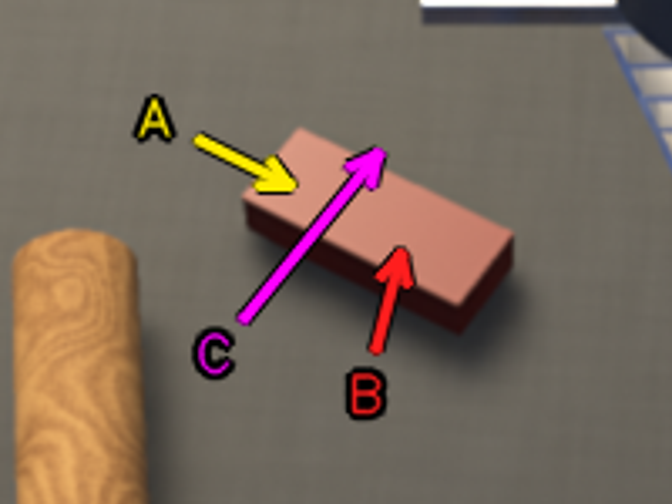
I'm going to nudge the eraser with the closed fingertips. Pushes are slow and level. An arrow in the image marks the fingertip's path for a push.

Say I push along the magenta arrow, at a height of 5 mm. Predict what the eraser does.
It slides, and turns clockwise by about 55° (seen from above).
